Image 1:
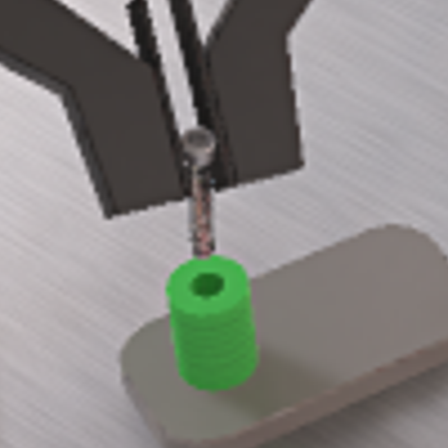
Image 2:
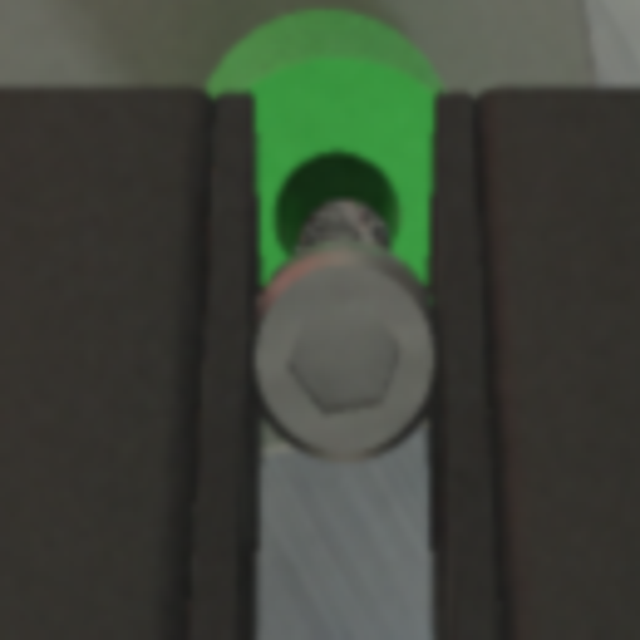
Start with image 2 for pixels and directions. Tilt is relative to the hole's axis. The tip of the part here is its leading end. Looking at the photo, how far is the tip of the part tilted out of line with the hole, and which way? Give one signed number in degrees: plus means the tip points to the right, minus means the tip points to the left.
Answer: 2°
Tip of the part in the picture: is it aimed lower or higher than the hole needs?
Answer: lower
